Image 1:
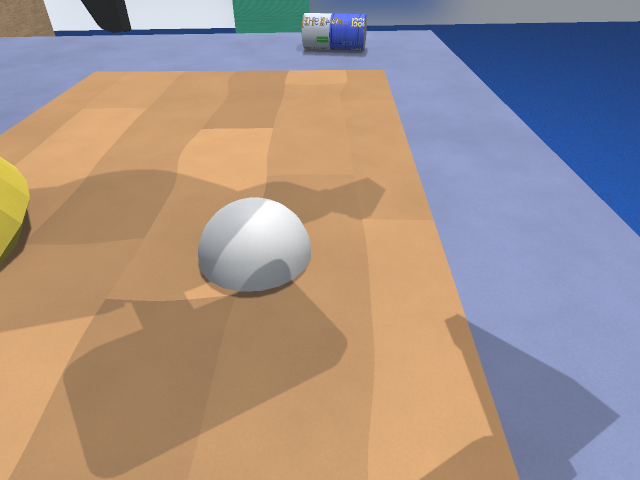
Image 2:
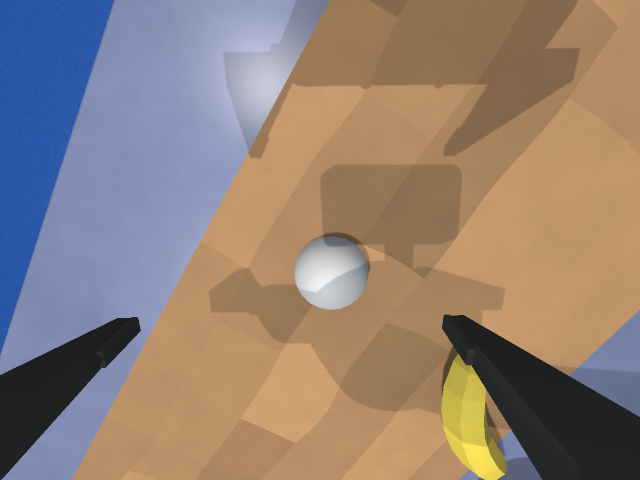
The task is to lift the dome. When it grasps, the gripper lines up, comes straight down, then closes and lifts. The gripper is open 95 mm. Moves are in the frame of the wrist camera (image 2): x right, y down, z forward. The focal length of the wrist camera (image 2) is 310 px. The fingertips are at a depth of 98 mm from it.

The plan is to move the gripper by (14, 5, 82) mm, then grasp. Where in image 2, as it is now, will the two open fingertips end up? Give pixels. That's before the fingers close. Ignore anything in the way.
(246, 294) and (410, 292)

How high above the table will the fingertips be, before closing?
15 mm

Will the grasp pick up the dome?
No

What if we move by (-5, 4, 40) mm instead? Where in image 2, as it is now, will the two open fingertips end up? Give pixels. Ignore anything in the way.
(181, 309) and (395, 307)

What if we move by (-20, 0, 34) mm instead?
(140, 300) and (363, 298)

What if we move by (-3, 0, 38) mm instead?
(184, 300) and (401, 298)

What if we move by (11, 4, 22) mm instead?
(201, 319) and (447, 317)
